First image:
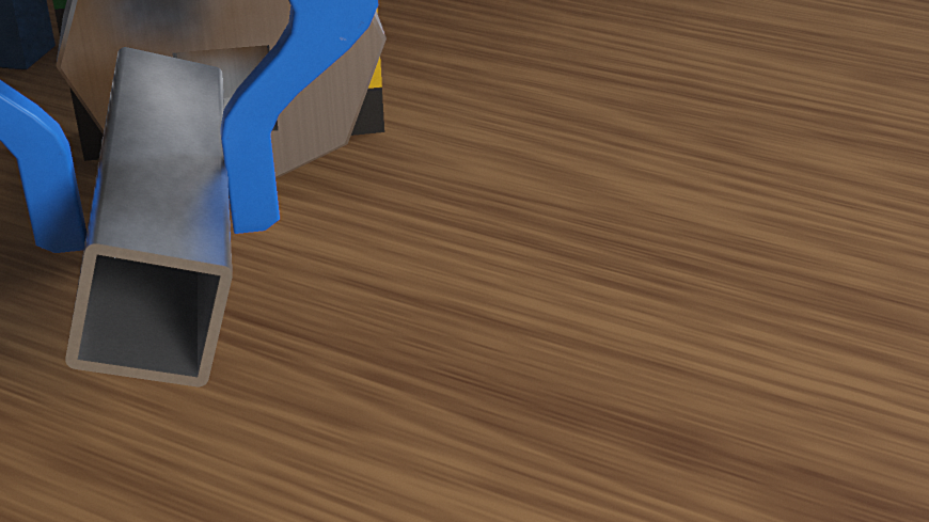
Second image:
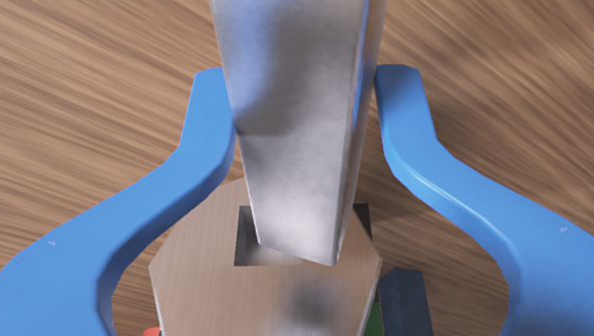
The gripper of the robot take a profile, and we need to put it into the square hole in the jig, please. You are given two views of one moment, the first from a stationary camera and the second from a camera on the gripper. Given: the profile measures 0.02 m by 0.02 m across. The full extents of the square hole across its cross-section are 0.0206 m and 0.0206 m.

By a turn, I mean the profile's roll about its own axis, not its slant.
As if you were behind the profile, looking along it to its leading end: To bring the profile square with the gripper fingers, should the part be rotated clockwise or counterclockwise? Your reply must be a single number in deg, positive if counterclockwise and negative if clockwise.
+18
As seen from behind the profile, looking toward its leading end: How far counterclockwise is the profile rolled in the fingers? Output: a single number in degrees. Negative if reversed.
-18
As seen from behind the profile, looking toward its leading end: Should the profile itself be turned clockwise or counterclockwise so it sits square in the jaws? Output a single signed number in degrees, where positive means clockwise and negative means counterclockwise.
-18
